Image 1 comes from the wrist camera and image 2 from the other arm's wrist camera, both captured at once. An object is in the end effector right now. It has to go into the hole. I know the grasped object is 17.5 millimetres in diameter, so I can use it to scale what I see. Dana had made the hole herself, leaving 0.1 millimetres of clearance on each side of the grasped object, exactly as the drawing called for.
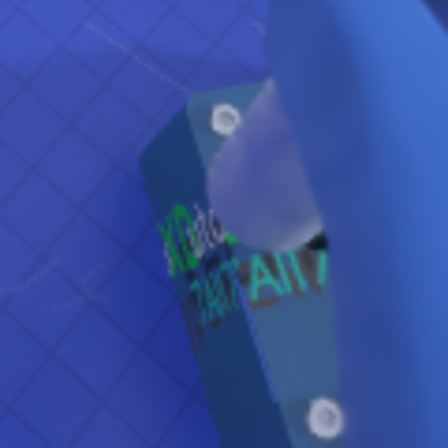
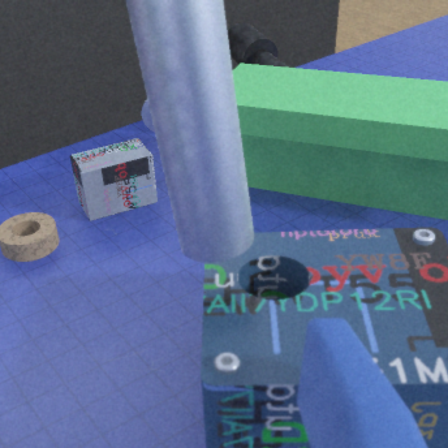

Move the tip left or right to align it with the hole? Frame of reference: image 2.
right
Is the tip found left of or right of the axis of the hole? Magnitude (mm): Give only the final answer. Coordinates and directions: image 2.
13.6 mm left
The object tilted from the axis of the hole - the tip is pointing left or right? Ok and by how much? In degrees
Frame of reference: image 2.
7° right
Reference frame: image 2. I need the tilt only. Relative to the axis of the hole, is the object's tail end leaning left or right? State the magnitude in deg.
7° left
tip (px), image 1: (266, 190)
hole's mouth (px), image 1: (318, 194)
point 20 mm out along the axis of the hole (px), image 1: (376, 156)
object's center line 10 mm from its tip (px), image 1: (285, 170)
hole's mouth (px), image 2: (273, 276)
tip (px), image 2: (217, 240)
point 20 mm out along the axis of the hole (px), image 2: (276, 206)
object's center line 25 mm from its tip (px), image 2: (199, 142)
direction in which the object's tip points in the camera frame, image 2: [0.19, 0.76, 0.62]
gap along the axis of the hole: 11.1 mm
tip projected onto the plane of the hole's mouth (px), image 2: (218, 277)
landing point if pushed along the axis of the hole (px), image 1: (240, 210)
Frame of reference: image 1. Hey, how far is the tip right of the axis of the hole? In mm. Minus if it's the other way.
-13.2
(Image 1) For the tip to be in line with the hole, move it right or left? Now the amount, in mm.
13.2 mm right
